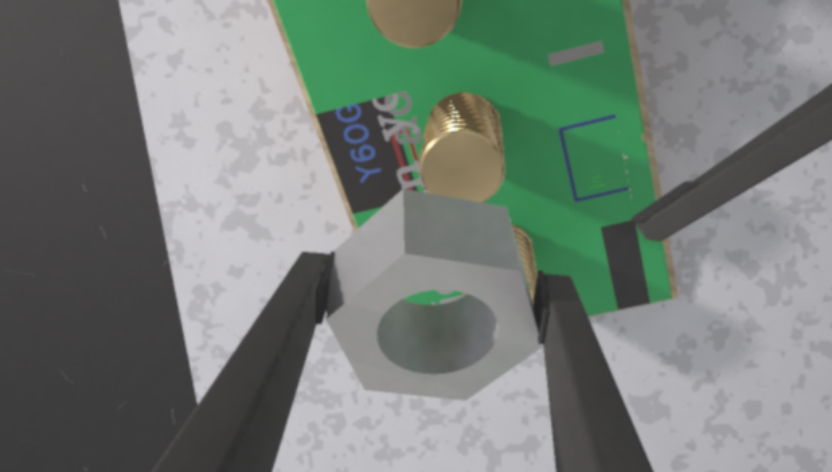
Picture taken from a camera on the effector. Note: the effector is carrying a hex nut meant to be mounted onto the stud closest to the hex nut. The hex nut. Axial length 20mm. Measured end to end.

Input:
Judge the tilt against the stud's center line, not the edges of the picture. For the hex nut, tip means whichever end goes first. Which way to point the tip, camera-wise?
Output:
Away from the camera.

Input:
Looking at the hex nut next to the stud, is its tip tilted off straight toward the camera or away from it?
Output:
Its tip is tilted off toward the camera.

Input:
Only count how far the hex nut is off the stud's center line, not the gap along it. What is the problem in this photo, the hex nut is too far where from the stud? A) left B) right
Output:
A

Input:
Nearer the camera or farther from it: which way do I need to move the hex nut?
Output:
Nearer the camera.

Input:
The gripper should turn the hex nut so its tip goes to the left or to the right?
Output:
So the tip goes to the right.

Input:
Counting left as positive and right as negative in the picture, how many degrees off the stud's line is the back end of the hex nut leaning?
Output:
-6°
